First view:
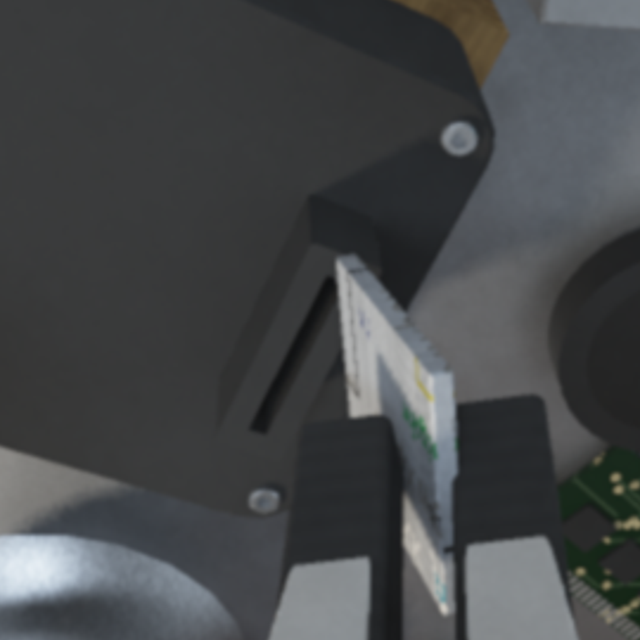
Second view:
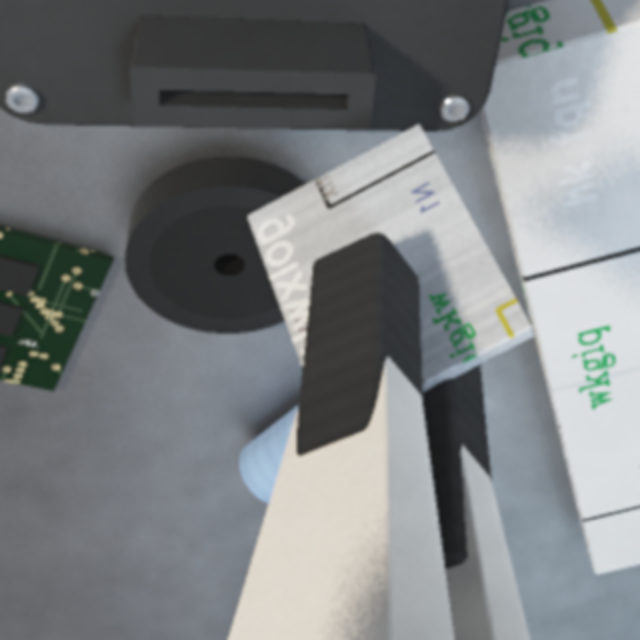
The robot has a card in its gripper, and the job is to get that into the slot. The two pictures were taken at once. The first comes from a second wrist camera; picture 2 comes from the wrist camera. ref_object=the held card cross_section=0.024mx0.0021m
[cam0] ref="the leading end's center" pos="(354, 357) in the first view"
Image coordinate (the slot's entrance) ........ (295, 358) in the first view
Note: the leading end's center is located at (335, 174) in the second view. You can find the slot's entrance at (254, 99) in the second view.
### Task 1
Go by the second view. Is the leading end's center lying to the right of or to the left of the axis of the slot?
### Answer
Right

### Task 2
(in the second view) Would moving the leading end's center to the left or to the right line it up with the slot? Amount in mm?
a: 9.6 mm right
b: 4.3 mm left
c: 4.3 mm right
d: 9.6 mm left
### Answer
d

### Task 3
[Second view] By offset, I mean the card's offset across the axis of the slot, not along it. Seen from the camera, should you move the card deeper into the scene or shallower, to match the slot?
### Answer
Shallower

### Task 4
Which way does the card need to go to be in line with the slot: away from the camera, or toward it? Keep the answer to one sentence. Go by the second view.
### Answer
It needs to go toward the camera.

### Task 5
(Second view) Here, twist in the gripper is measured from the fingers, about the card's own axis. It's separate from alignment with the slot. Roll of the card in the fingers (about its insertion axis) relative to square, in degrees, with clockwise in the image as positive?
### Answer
7°

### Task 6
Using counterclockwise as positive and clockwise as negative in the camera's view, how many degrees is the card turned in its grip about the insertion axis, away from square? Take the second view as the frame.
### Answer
-7°

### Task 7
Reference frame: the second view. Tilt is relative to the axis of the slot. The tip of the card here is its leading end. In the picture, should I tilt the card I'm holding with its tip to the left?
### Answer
No

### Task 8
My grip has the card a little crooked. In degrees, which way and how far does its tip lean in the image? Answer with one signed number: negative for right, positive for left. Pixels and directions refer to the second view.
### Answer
14°

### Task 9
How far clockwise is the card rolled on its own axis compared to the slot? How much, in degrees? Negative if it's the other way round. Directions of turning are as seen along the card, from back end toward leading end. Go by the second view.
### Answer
-28

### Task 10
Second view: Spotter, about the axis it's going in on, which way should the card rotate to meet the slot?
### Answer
Clockwise

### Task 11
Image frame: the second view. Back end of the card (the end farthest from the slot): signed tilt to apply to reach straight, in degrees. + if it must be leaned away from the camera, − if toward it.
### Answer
-8°

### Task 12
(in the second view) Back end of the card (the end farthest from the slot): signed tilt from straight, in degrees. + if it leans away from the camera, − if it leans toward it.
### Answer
8°
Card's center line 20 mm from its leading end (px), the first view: (407, 437)
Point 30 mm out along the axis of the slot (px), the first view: (298, 526)
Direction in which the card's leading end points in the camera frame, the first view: [-0.31, -0.34, 0.89]
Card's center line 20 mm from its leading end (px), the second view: (391, 297)
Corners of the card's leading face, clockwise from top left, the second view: (247, 214), (418, 123), (423, 133), (254, 223)
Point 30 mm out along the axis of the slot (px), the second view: (257, 259)
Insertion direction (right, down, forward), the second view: [-0.12, -0.64, 0.76]
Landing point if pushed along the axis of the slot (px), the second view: (329, 118)
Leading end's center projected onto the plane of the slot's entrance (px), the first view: (348, 301)

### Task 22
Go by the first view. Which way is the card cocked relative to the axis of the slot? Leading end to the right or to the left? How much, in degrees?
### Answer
12° left

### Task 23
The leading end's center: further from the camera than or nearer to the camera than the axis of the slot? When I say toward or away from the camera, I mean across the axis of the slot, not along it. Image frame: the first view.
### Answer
Nearer

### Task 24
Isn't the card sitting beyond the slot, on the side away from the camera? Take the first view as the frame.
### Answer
No
